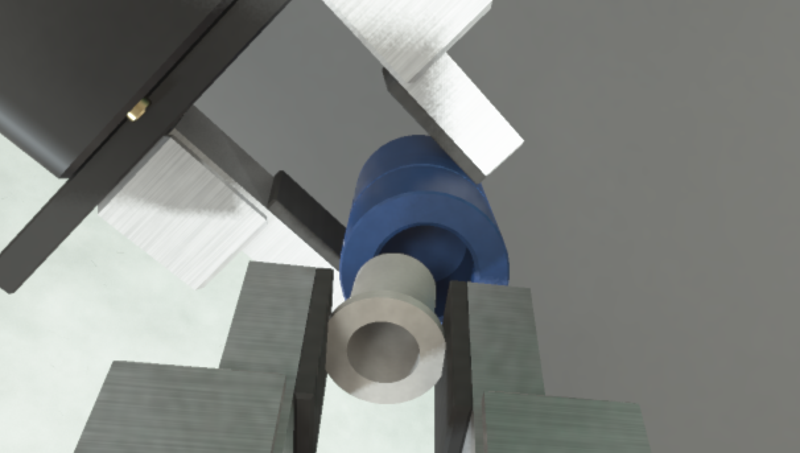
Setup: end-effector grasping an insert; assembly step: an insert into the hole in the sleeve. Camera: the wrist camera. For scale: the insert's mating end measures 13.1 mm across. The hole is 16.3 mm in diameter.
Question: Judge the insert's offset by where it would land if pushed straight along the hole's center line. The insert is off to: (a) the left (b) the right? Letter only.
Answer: a

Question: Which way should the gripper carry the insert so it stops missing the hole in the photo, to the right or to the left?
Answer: It should carry it to the right.

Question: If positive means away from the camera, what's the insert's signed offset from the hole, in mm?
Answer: +2 mm

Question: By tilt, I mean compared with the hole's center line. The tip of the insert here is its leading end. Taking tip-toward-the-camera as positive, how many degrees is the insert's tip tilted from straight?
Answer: 6 degrees

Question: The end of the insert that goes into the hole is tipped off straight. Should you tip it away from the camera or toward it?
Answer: away

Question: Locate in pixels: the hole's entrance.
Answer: (425, 275)

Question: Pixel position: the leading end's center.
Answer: (395, 290)

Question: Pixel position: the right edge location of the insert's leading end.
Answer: (435, 290)

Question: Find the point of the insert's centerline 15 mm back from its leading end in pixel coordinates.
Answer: (385, 339)

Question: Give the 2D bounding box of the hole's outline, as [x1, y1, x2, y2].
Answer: [374, 227, 475, 320]

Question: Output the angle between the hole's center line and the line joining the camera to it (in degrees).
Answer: 21°

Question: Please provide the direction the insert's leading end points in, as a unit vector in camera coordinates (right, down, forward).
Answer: [0.02, -0.49, 0.87]

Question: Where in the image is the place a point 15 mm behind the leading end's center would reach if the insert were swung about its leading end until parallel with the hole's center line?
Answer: (394, 329)

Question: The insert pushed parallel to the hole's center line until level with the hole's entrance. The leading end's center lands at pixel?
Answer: (395, 286)

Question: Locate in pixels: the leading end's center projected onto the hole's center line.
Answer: (425, 278)

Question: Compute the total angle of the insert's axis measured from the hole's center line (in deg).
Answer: 8°
